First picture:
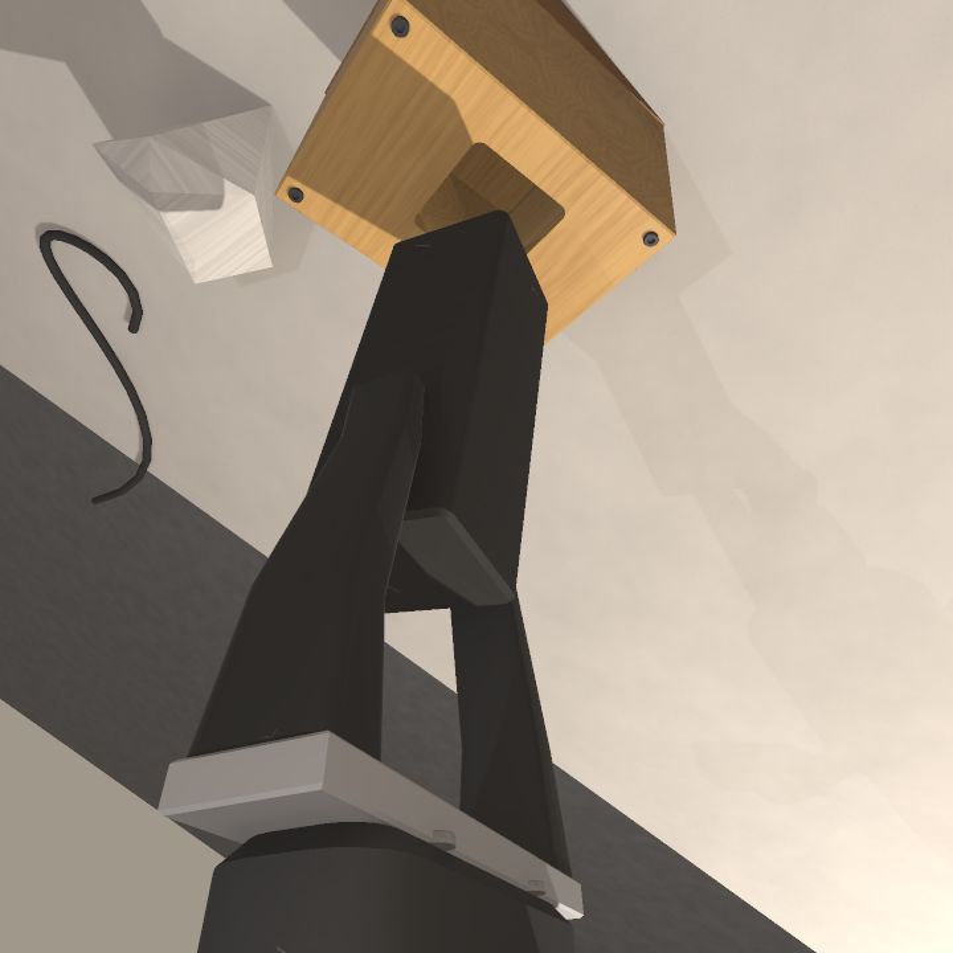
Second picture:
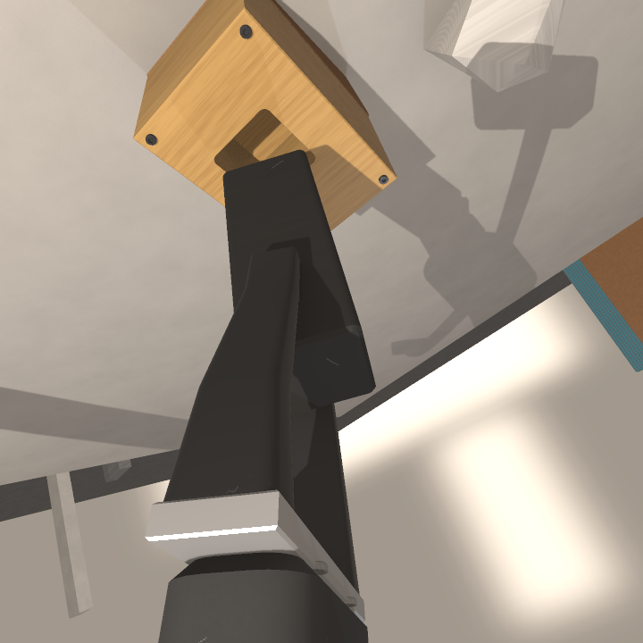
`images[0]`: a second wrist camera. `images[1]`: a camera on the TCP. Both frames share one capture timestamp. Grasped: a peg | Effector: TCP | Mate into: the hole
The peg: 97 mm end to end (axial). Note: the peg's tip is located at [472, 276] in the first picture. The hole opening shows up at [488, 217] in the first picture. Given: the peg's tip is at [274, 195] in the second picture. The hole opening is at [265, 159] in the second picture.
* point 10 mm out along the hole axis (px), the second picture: [267, 170]

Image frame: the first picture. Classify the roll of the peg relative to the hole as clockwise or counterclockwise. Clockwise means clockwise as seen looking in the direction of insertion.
clockwise

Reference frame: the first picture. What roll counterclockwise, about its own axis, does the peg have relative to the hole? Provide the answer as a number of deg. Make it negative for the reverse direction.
-29
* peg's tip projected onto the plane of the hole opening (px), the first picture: [482, 217]
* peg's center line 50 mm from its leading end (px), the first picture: [443, 403]

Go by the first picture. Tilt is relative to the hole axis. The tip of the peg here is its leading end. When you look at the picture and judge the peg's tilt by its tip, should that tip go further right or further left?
The tip should go further left.

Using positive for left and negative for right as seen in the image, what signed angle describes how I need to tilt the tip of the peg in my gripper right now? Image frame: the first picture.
2°
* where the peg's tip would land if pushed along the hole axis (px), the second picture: [269, 159]

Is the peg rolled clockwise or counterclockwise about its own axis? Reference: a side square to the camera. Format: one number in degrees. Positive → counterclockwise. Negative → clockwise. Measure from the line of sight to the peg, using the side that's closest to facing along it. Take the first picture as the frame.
+35

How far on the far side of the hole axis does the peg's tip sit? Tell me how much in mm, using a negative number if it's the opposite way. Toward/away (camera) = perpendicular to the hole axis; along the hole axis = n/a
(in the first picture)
+0.4

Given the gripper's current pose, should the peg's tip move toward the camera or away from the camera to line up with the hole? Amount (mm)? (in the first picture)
toward, 0.4 mm
